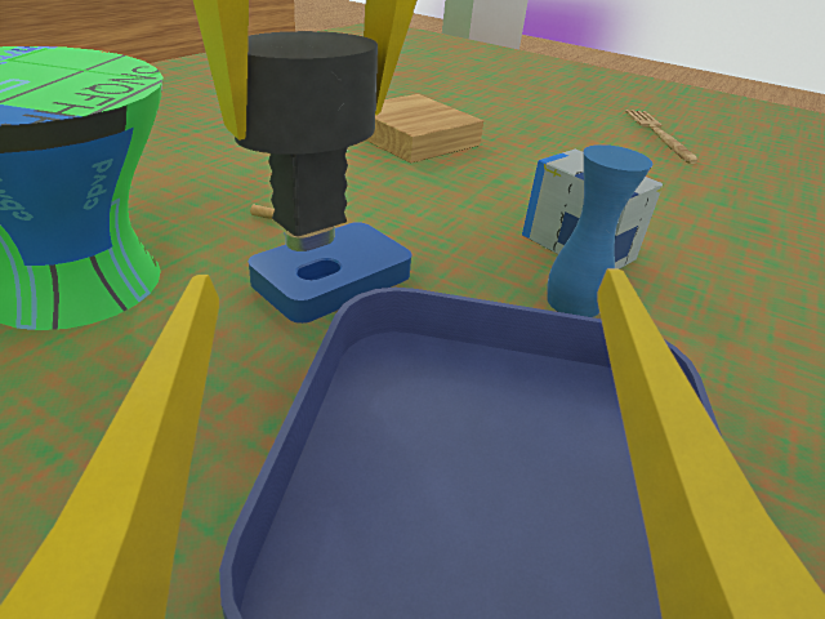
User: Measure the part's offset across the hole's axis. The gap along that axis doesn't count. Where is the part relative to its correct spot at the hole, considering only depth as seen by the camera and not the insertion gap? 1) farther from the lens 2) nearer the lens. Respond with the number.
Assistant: 2
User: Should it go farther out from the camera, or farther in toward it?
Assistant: Farther out from the camera, 28.4 mm.
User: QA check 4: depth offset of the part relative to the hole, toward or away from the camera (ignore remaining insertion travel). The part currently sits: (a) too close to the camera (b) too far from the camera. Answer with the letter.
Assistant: a
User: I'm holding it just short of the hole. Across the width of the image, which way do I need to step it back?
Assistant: To the right.
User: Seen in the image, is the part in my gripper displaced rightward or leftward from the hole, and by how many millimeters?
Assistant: Leftward, 3.2 mm
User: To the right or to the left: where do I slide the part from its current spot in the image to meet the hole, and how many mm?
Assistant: To the right, 3.2 mm
